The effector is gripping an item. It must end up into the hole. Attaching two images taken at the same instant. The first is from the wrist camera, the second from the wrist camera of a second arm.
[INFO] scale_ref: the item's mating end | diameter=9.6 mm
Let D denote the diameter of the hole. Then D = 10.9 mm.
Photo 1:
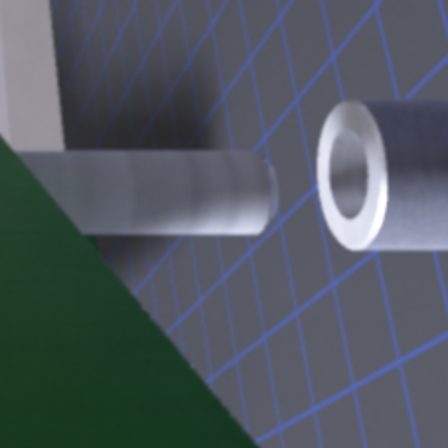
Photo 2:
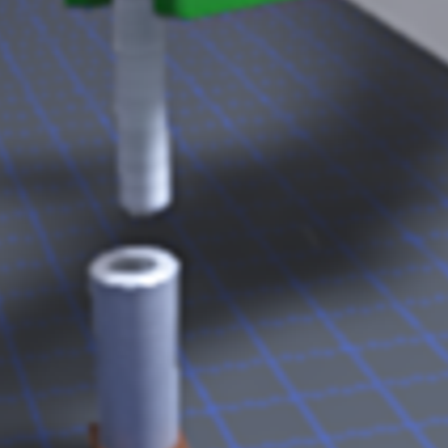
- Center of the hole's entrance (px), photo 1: [347, 174]
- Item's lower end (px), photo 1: [267, 192]
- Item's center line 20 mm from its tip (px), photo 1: [97, 192]
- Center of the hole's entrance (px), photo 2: [132, 265]
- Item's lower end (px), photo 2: [143, 208]
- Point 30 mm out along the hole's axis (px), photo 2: [128, 117]
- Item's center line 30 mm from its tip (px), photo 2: [140, 53]
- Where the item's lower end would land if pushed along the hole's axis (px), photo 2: [144, 259]
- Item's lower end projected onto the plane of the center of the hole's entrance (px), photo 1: [360, 191]
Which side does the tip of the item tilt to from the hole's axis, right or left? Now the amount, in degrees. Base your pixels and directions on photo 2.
0 degrees
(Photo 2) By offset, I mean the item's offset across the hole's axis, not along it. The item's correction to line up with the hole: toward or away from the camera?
Toward
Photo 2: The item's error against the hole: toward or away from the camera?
Away
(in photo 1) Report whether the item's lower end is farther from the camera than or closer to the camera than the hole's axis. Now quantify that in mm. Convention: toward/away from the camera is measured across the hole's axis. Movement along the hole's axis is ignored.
Closer, 3.1 mm
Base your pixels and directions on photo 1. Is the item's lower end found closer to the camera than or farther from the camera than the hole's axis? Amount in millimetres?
Closer, 3.1 mm
